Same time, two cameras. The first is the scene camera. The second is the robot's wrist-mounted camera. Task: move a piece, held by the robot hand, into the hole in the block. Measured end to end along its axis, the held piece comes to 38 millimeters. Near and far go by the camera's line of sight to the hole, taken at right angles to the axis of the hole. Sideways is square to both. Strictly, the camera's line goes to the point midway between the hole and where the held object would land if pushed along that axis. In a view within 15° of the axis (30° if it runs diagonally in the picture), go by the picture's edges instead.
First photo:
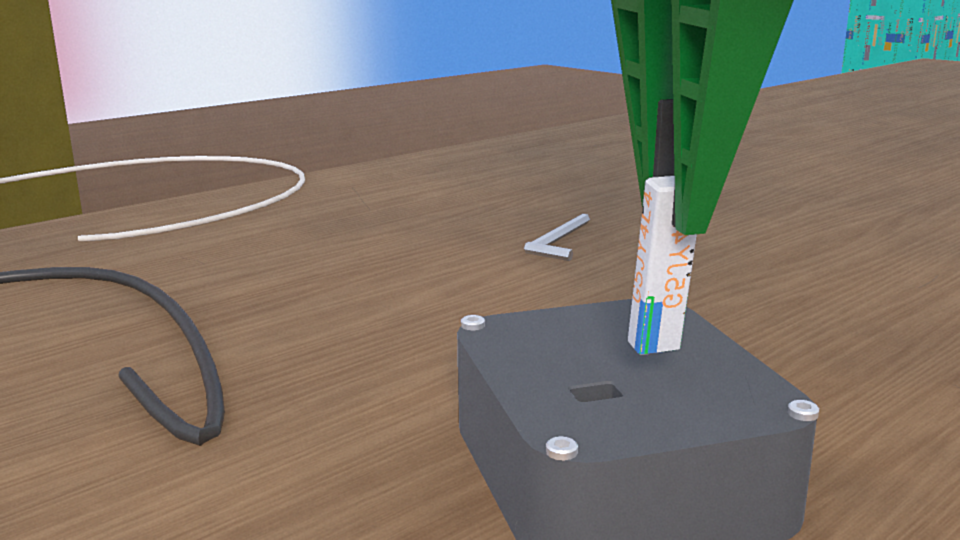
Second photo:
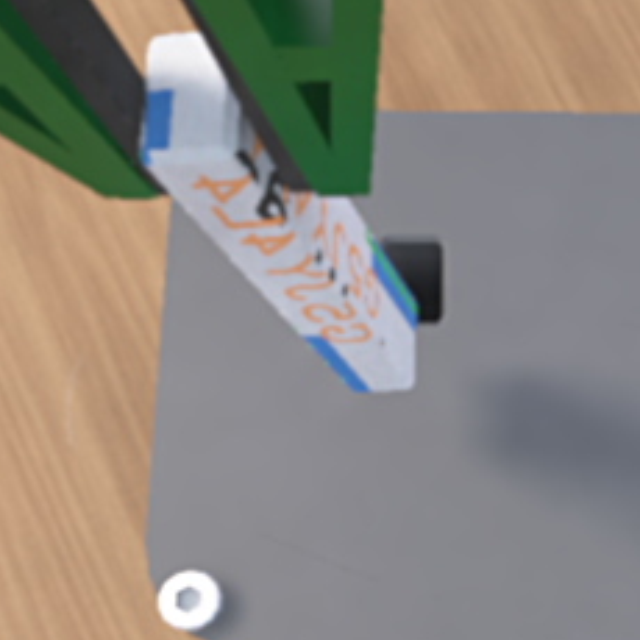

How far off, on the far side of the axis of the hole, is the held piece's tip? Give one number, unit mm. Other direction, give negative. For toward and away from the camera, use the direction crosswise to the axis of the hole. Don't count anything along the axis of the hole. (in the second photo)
-11.3
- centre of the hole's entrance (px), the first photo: (596, 391)
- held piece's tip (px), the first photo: (653, 346)
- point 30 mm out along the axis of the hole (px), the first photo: (601, 258)
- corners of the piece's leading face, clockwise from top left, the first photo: (630, 342), (666, 337), (677, 350), (640, 355)
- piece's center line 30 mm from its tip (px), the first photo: (670, 217)
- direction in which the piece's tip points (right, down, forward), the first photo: [-0.02, 0.89, 0.45]
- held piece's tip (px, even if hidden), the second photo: (384, 347)
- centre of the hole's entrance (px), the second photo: (411, 280)
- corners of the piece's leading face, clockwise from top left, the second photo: (360, 310), (411, 306), (409, 385), (357, 389)
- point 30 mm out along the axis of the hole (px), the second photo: (343, 97)
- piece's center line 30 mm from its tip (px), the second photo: (242, 163)
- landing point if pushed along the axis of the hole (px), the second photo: (403, 385)
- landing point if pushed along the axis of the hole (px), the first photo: (651, 385)
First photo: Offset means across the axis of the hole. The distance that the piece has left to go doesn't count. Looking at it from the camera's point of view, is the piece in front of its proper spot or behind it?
behind
